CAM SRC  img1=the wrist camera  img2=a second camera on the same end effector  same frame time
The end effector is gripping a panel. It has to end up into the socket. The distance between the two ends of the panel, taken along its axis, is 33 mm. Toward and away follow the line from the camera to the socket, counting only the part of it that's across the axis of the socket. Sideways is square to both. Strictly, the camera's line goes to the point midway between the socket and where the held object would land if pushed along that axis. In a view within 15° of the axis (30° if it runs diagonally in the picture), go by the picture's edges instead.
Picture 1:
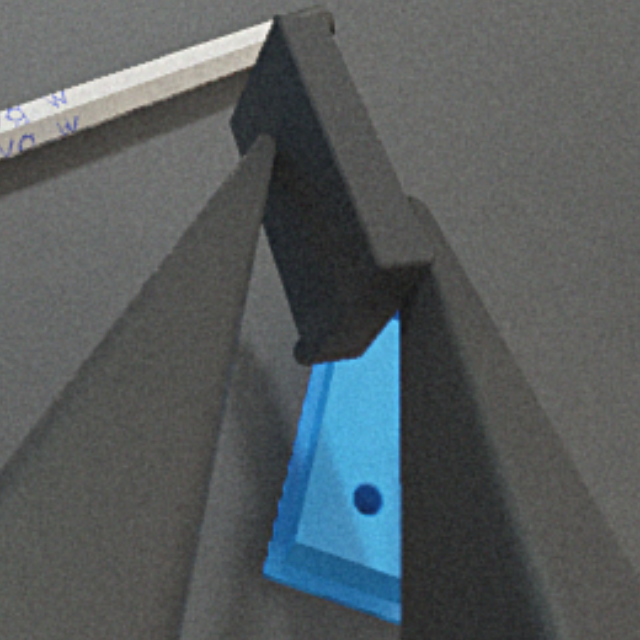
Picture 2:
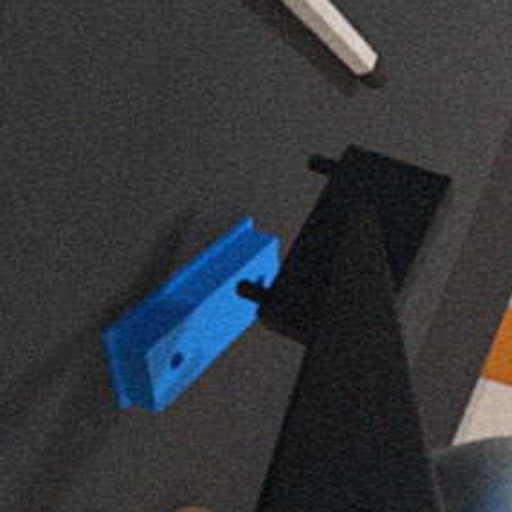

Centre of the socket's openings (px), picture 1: [385, 396]
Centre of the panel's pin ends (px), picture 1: [273, 259]
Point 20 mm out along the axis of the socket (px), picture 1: [430, 328]
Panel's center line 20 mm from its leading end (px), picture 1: [316, 182]
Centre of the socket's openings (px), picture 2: [220, 320]
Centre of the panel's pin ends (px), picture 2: [275, 221]
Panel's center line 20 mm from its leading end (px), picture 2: [358, 253]
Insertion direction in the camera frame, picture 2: [-0.91, -0.22, 0.35]
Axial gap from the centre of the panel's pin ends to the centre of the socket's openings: 9 mm
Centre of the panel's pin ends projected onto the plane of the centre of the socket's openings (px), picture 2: [241, 210]
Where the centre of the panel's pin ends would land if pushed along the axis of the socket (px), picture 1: [260, 290]

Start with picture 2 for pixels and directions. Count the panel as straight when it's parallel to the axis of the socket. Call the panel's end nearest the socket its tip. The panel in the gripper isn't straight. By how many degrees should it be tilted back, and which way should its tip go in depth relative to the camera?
4°, tip away from the camera

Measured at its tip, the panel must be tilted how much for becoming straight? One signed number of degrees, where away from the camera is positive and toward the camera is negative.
+4°

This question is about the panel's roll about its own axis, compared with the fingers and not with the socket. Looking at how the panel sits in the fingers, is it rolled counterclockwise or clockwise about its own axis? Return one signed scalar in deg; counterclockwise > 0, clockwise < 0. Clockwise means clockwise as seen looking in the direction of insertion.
32

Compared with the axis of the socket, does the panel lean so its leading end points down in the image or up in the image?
Up

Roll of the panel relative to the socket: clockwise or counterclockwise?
Counterclockwise

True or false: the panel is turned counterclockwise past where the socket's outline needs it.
True
